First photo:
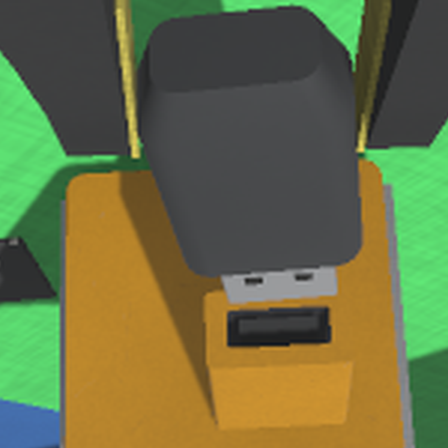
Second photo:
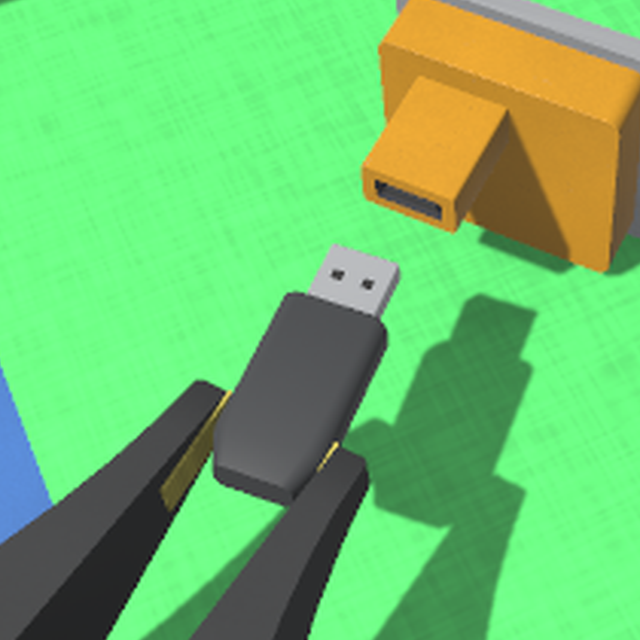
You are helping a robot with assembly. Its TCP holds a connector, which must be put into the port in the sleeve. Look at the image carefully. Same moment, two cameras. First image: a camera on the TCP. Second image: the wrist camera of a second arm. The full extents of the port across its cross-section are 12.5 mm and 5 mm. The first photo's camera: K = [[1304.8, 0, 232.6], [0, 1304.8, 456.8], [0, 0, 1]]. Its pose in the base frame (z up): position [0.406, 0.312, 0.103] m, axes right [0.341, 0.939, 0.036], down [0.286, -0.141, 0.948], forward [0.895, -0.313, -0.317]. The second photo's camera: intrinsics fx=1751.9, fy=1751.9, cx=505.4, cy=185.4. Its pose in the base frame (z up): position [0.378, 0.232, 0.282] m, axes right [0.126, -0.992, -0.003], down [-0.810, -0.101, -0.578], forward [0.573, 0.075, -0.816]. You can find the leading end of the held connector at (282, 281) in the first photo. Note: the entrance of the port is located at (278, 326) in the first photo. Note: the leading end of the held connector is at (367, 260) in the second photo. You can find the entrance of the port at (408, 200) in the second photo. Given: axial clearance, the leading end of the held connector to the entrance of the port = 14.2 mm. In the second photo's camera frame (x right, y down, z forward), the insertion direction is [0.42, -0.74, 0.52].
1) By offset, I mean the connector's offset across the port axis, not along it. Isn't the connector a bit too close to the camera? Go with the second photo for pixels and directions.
Yes

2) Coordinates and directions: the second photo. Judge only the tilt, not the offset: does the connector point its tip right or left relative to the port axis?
left

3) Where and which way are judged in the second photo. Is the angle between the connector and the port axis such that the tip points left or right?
left

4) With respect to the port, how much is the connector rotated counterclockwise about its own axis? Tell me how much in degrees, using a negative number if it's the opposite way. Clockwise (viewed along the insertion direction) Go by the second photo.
0

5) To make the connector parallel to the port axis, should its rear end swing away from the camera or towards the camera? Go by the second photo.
away

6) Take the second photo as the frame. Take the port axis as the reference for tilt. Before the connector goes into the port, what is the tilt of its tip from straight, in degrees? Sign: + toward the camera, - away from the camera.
-3°
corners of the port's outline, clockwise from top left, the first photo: (226, 310), (329, 305), (331, 343), (227, 348)
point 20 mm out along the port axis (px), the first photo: (277, 249)
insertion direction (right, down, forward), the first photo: [0.04, 0.32, 0.95]
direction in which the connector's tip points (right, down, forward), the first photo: [0.12, 0.28, 0.95]
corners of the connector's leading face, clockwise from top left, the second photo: (332, 241), (400, 263), (401, 278), (334, 257)
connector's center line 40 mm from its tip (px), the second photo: (264, 463)
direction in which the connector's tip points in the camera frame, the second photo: [0.34, -0.75, 0.57]
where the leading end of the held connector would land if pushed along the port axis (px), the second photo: (405, 196)
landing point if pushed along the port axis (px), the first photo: (282, 333)

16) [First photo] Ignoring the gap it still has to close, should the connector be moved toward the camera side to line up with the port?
No
